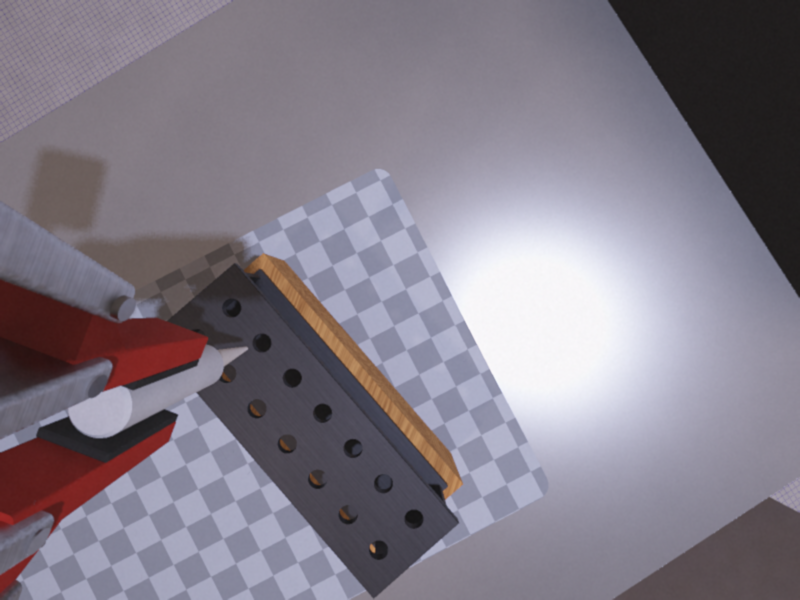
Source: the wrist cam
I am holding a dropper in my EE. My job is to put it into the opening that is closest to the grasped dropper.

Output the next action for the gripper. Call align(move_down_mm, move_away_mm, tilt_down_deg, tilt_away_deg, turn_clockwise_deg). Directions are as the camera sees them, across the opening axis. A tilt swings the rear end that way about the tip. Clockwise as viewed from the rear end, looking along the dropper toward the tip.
align(0.1, 0.1, -1, -1, 0)
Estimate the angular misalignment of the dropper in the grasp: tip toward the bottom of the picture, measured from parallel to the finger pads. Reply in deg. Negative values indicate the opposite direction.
0
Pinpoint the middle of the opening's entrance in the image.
[262, 343]
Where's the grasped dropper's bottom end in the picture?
[245, 348]
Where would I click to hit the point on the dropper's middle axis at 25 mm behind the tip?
[223, 356]
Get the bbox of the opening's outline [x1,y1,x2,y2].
[252, 333, 271, 352]
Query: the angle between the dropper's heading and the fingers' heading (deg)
0 degrees
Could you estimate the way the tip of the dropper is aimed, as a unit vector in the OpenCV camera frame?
[0.00, 0.00, 1.00]
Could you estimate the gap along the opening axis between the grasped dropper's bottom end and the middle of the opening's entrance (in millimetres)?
24.8 mm
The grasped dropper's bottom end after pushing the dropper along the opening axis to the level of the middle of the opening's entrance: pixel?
[262, 342]
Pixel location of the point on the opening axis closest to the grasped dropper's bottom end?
[245, 348]
